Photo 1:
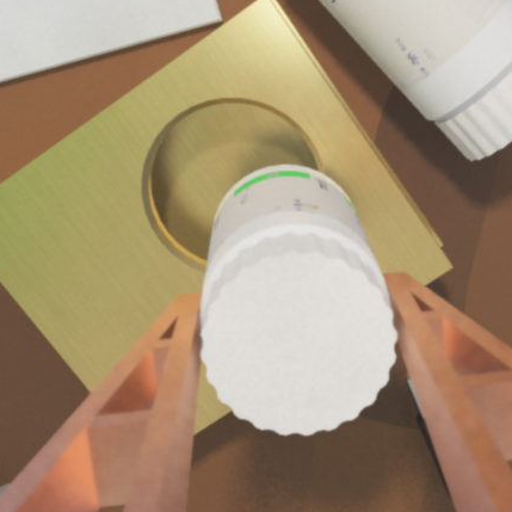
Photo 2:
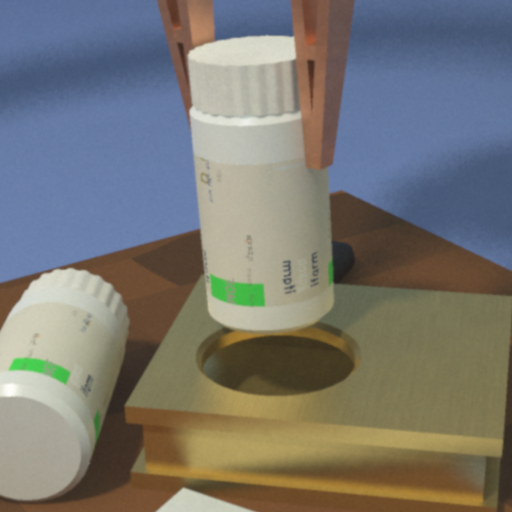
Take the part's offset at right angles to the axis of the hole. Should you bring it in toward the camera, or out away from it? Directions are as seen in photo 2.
In toward the camera
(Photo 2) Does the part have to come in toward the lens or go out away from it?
in
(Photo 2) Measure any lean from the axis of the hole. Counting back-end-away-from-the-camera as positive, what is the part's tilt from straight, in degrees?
2 degrees
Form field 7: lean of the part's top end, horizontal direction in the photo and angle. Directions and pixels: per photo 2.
Left, 3°
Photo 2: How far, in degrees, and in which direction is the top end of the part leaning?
3° to the left
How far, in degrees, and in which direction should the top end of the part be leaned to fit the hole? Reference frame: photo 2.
3° to the right
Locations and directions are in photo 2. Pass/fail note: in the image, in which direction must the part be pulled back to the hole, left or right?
Right
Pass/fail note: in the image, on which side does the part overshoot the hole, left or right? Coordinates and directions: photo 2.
Left
